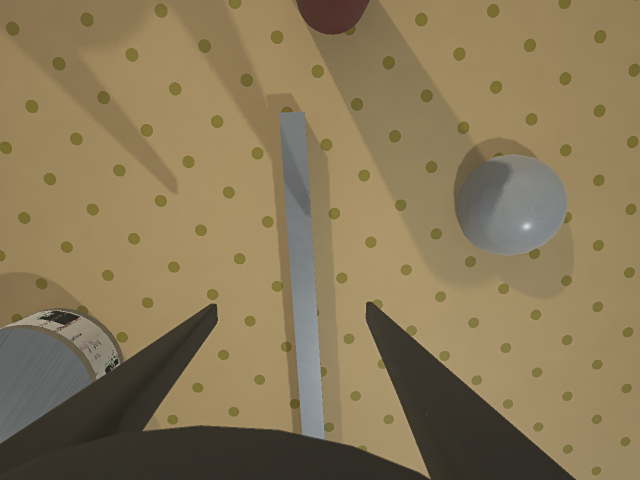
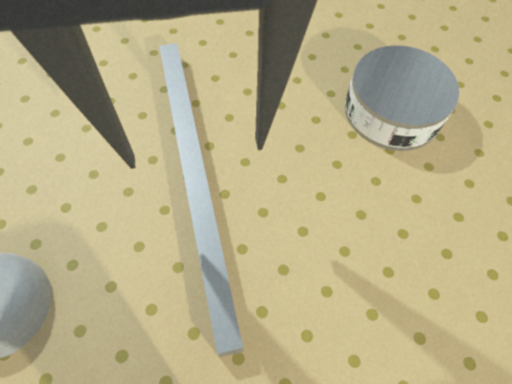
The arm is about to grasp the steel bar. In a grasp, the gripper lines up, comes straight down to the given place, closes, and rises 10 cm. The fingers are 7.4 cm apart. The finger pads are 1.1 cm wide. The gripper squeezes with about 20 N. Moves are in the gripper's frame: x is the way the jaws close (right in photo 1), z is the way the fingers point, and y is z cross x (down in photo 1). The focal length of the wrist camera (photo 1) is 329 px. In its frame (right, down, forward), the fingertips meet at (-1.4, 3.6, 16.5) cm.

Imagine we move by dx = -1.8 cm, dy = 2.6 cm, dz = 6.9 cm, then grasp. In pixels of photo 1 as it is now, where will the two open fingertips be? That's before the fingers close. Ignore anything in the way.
(221, 311) and (325, 310)

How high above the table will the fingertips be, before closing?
0.6 cm

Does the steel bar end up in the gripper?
Yes

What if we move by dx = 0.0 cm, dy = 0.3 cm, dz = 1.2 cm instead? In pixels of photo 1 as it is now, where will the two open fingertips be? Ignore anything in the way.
(224, 310) and (362, 308)

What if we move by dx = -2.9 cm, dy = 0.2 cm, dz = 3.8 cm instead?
(187, 293) and (308, 292)

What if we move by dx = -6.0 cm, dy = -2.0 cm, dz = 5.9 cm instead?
(149, 251) and (262, 251)

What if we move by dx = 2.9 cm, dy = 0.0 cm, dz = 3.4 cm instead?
(281, 291) and (404, 289)
